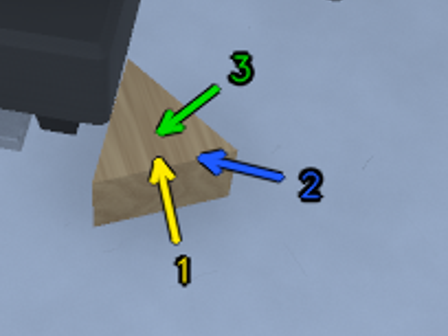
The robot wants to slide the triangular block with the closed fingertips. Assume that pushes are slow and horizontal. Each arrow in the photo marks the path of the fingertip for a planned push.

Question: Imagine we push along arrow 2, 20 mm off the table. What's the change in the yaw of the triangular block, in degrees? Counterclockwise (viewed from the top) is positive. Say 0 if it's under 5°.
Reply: 0
